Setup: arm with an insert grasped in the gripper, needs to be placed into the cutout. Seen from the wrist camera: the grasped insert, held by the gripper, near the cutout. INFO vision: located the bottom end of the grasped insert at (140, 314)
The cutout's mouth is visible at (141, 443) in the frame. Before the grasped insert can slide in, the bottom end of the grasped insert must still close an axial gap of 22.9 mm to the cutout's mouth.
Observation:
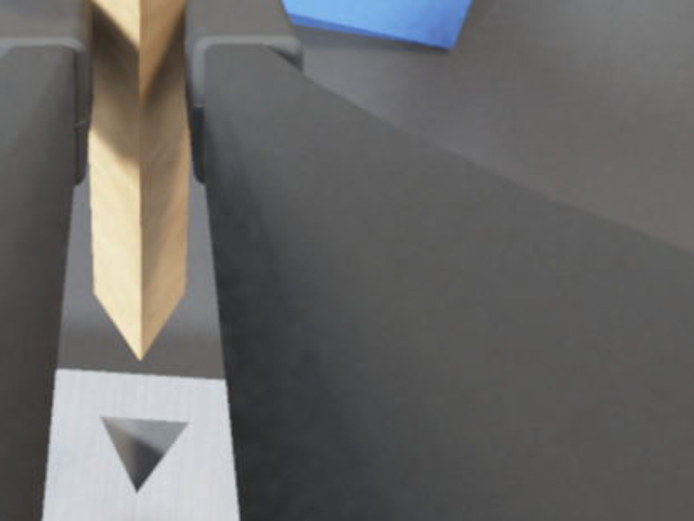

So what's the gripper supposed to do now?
Twist the insert 6° clockwise, as seen from its tail end. Then slide it straight in.
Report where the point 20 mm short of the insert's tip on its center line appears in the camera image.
(139, 175)
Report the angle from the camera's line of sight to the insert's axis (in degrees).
36
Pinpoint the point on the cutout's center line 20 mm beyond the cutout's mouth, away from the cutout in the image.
(139, 333)
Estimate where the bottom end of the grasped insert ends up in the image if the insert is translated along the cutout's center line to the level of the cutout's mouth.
(142, 442)
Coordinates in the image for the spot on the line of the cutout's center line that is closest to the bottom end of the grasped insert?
(139, 315)
